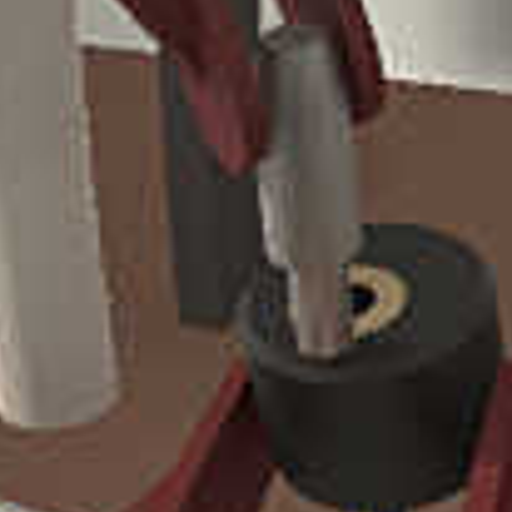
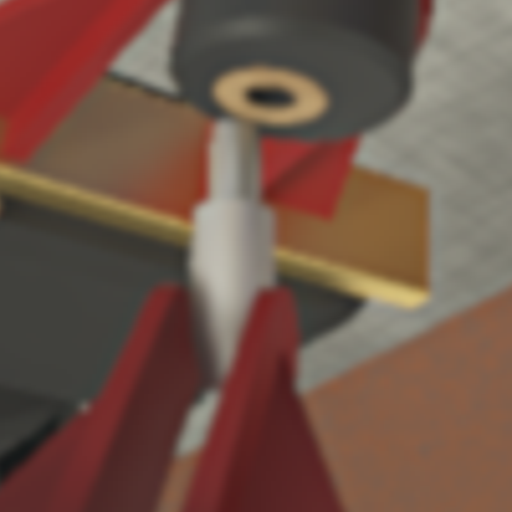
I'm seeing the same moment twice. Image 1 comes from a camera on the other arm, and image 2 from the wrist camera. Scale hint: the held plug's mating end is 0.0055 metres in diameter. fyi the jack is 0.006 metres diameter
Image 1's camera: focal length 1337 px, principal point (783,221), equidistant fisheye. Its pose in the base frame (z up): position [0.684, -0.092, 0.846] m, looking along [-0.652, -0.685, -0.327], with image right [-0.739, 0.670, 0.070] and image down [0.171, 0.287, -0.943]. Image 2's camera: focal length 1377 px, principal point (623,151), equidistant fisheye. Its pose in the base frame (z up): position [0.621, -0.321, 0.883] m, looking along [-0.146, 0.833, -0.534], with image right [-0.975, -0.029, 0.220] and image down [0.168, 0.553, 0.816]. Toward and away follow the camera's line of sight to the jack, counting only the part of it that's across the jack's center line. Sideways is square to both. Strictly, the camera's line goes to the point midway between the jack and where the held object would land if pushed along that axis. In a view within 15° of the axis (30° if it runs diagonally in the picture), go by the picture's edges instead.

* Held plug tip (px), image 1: (328,347)
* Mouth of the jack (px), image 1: (347,301)
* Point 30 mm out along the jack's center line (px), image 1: (294,19)
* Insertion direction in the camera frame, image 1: [-0.01, 0.84, 0.55]
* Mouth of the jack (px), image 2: (270,96)
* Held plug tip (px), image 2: (236,123)
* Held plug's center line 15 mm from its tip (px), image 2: (233,250)
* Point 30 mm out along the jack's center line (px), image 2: (243,370)
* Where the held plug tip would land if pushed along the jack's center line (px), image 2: (237,121)
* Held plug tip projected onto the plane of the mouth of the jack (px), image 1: (328,349)
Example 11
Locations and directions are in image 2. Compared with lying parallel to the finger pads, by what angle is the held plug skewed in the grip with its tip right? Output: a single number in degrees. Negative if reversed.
-5
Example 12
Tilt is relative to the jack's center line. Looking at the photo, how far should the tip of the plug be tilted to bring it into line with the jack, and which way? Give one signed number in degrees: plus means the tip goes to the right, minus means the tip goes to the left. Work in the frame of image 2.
4°
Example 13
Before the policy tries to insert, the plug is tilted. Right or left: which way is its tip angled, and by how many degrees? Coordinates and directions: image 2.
Left, 4 degrees
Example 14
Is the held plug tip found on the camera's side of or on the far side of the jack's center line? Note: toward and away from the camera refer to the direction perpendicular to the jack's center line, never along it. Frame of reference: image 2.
Far side
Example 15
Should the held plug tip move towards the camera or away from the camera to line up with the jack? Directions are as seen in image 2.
Towards
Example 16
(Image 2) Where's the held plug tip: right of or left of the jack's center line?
Left
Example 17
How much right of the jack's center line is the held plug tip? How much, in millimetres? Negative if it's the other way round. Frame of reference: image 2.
-3.3
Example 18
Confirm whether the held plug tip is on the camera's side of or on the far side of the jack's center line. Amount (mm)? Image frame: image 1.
7.1 mm to the camera's side
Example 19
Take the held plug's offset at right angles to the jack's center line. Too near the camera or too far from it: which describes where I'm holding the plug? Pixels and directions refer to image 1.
Too near the camera.
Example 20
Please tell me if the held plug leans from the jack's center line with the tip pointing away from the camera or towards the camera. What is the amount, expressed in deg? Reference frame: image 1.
2° towards
